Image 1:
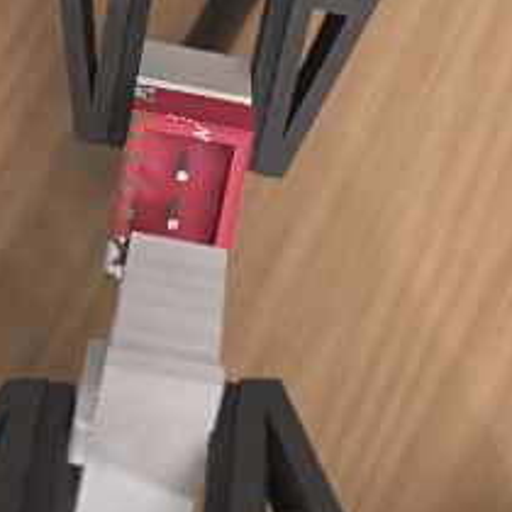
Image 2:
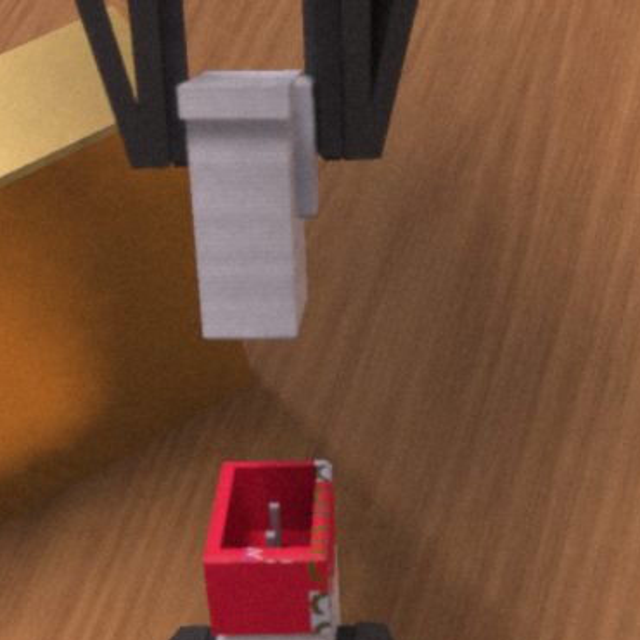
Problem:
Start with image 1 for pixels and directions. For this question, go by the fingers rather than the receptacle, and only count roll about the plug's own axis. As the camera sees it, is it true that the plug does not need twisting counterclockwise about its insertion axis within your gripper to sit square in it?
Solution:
No

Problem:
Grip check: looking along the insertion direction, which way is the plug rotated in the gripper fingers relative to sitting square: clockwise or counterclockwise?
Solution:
Clockwise

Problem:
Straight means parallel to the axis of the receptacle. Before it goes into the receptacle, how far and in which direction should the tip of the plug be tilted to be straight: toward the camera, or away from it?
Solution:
10° away from the camera

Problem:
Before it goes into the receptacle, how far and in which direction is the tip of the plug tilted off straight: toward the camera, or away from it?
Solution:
10° toward the camera

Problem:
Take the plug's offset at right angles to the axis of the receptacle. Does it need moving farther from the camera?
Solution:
No.

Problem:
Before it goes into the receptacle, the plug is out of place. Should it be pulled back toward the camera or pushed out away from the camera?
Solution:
Pulled back
